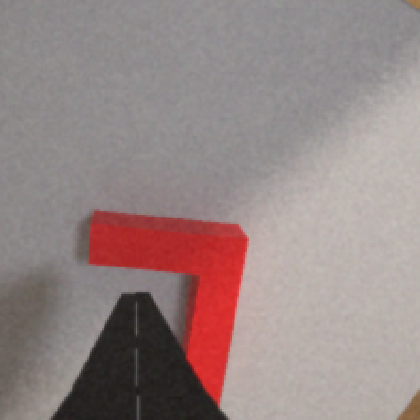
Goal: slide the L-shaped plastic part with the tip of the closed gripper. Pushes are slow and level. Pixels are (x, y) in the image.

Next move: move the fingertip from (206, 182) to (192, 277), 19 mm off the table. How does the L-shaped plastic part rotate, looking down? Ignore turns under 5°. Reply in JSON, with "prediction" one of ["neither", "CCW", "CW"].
{"prediction": "neither"}
